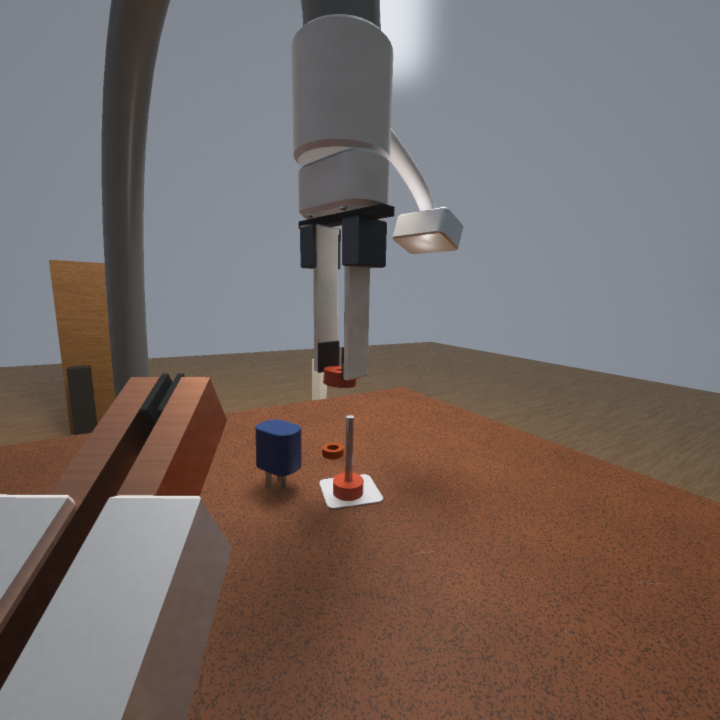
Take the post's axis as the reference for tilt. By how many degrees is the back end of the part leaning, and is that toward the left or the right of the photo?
4°, toward the right.

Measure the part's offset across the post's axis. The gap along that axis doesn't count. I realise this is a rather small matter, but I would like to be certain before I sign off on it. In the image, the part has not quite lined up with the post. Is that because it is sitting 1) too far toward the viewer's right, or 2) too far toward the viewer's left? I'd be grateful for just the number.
2

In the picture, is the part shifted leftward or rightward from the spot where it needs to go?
It's shifted leftward.

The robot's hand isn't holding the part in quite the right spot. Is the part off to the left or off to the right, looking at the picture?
It's off to the left.
